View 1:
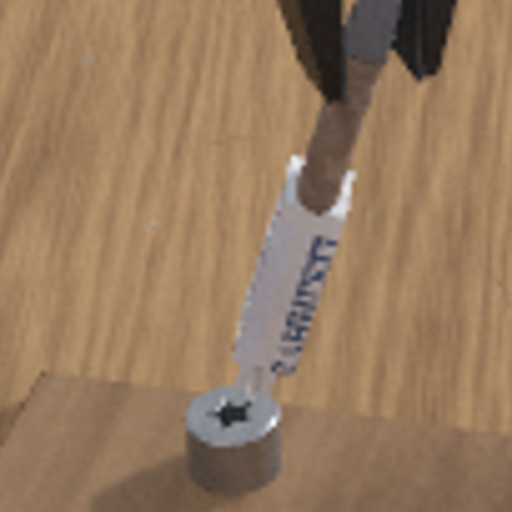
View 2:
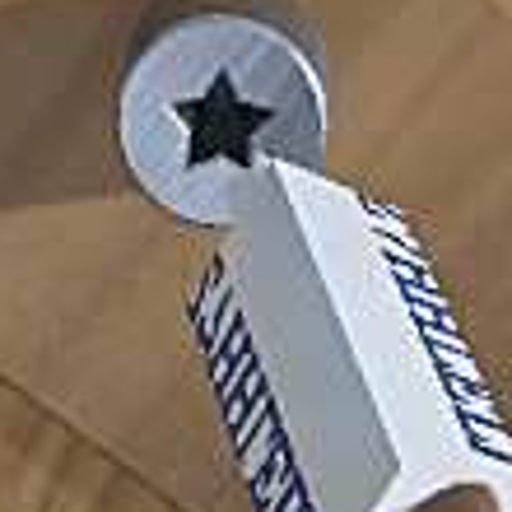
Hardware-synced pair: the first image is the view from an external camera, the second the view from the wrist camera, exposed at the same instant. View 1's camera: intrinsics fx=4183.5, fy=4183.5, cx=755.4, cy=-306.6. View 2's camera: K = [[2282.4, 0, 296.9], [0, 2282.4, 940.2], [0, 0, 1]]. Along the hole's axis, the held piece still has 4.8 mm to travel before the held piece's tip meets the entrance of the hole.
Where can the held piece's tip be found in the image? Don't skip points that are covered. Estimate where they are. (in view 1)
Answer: (252, 388)
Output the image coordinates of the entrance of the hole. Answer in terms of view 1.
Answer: (231, 413)
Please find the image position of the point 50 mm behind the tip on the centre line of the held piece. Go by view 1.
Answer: (337, 129)
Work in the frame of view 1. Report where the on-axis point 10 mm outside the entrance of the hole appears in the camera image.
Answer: (227, 359)
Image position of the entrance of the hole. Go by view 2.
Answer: (220, 126)
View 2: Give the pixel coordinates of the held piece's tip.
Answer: (262, 183)
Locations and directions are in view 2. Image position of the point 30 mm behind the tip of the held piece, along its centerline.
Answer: (377, 467)
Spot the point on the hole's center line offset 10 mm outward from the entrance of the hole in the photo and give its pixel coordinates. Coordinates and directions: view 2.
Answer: (212, 183)
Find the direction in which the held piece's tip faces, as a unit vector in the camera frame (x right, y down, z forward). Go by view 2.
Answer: [-0.22, -0.74, 0.64]
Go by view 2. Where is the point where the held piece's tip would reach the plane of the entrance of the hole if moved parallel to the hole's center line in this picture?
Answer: (264, 156)
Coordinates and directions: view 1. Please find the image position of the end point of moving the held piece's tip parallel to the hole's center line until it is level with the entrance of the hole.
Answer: (254, 414)
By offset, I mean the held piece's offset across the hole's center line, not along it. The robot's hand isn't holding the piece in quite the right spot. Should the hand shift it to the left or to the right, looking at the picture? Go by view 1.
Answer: It should shift it to the left.
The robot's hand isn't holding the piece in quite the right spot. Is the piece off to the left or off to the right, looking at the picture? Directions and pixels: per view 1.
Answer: It's off to the right.
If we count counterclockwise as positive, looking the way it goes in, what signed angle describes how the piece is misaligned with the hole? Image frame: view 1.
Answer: 10.6°
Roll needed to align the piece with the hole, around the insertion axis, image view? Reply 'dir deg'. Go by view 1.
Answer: cw 10.6
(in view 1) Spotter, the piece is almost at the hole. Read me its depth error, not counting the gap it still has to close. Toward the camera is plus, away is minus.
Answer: +0.8 mm
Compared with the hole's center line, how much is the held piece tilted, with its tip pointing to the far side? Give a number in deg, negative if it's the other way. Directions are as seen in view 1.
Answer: 4.9
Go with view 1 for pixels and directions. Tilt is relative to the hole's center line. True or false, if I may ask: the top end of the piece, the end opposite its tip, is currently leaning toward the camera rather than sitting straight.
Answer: True
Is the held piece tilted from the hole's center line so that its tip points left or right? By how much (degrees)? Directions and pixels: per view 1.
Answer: left, 16.7°
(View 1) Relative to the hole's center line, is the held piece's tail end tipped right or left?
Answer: right
